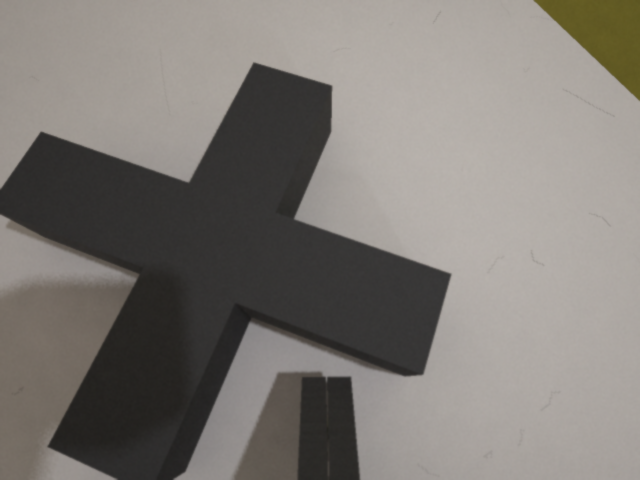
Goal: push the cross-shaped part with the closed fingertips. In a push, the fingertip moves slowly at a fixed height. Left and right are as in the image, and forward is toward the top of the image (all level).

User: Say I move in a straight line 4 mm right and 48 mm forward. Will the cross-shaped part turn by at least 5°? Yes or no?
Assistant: Yes
